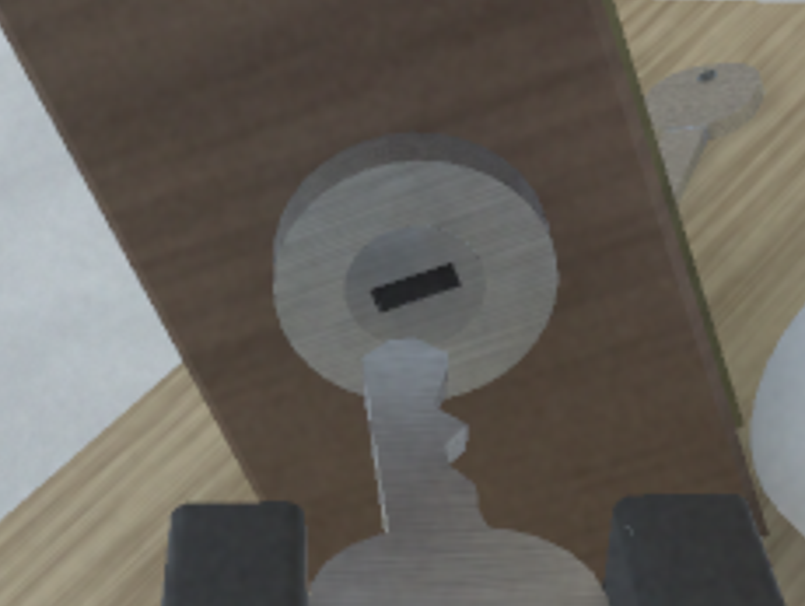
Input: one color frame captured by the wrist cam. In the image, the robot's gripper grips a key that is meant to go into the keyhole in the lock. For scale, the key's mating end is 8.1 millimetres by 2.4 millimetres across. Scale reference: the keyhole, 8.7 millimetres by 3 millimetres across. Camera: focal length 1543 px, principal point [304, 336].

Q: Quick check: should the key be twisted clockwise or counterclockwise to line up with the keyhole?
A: counterclockwise

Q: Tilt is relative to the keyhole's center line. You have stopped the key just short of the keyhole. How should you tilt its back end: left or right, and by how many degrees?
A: Left, 3°

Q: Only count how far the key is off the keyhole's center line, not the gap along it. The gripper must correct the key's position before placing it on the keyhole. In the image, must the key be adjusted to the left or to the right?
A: To the right

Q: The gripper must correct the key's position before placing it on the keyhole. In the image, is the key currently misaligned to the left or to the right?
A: To the left

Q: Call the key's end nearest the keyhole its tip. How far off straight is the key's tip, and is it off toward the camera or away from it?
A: 4°, away from the camera

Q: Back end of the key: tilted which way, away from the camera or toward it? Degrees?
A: Toward the camera, 4°

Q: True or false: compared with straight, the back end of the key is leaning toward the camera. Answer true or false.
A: true
